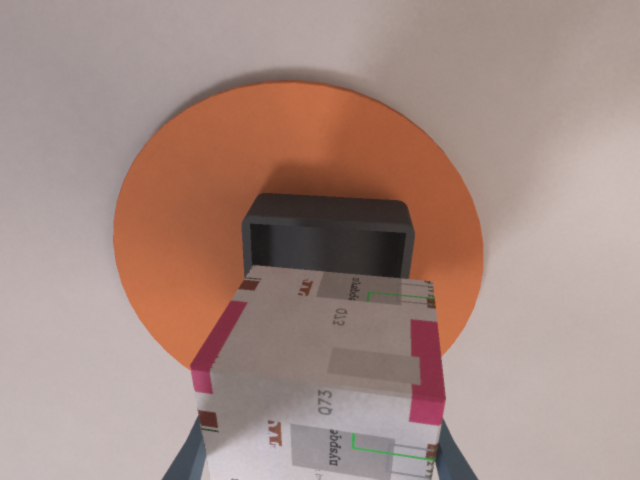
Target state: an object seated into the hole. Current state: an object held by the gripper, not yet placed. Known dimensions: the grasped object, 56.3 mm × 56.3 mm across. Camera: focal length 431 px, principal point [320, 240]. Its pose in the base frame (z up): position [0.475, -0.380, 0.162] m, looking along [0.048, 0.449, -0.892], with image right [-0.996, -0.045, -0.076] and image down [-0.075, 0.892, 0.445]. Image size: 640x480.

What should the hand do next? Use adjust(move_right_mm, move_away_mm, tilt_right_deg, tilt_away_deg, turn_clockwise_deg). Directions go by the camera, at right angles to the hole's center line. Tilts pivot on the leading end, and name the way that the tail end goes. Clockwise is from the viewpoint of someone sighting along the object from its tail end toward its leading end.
adjust(-6.7, 0.2, 6, 0, 2)
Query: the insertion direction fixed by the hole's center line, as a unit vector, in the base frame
[0.00, 0.00, -1.00]
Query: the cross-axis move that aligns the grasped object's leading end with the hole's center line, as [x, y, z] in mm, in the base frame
[6.7, 0.1, 0.0]
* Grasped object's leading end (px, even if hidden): [338, 343]
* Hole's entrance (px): [324, 293]
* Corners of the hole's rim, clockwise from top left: [249, 223], [406, 232], [390, 355], [255, 345]
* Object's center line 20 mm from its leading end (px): [329, 386]
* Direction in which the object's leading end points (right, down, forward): [0.17, -0.44, 0.88]
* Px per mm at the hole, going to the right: 2.5
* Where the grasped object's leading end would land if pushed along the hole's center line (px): [341, 294]
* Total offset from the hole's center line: 6.7 mm
